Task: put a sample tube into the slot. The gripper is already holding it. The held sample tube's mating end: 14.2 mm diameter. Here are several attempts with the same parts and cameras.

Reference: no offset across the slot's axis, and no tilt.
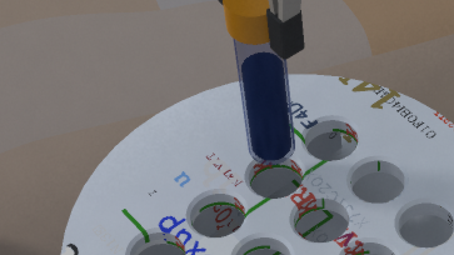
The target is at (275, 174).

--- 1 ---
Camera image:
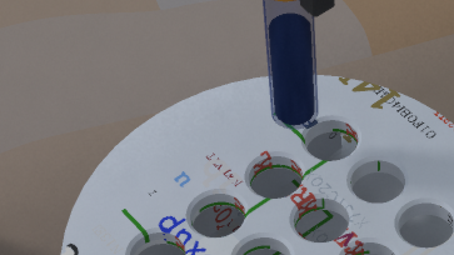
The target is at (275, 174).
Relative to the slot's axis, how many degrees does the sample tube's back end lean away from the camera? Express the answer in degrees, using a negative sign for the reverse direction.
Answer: 1
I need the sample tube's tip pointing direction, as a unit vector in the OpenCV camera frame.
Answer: [0.02, 0.68, 0.74]

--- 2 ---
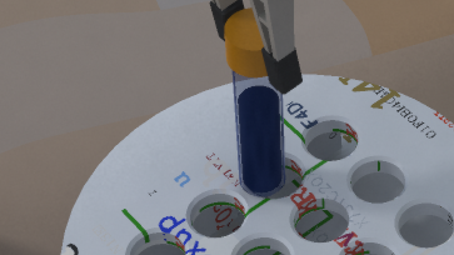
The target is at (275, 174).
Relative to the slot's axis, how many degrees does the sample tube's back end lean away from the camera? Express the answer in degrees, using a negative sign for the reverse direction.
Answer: 1
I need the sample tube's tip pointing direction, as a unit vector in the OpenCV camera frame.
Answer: [0.00, 0.68, 0.74]

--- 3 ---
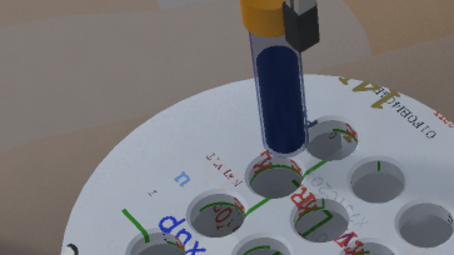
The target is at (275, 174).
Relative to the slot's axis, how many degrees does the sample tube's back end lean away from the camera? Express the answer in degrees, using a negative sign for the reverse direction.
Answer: 0
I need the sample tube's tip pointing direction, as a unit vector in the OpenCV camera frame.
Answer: [0.05, 0.66, 0.75]

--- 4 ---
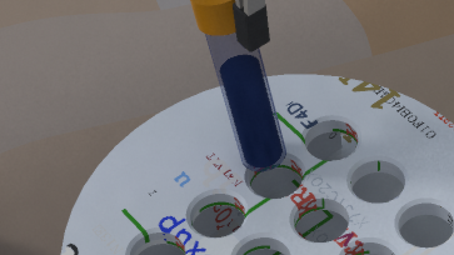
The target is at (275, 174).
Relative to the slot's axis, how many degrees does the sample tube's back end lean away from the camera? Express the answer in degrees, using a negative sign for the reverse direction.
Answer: 10
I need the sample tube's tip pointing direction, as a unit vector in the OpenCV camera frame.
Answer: [0.18, 0.76, 0.62]
